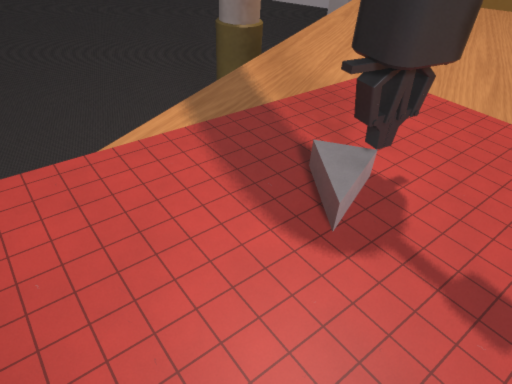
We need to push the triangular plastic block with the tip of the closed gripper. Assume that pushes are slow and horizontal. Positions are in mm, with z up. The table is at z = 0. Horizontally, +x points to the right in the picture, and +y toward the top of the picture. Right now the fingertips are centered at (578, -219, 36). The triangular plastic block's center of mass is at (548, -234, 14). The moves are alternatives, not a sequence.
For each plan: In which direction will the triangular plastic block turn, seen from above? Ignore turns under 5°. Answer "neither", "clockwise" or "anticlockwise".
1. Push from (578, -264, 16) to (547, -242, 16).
clockwise
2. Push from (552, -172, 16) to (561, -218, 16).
clockwise
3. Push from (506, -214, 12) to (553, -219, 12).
clockwise
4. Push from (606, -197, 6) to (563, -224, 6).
neither
